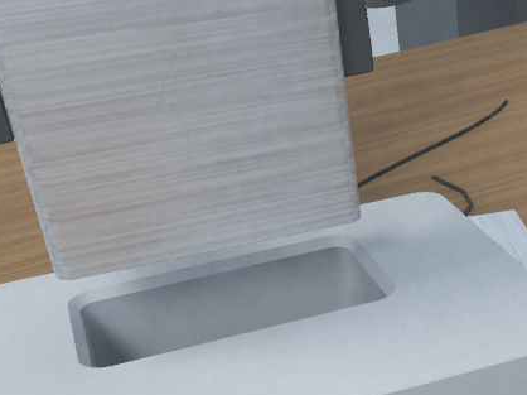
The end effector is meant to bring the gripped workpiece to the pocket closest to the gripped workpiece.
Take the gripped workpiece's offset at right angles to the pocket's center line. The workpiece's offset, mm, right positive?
-2.1 mm
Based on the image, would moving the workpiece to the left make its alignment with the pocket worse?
Yes
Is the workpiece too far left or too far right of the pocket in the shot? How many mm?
Left, 2.1 mm
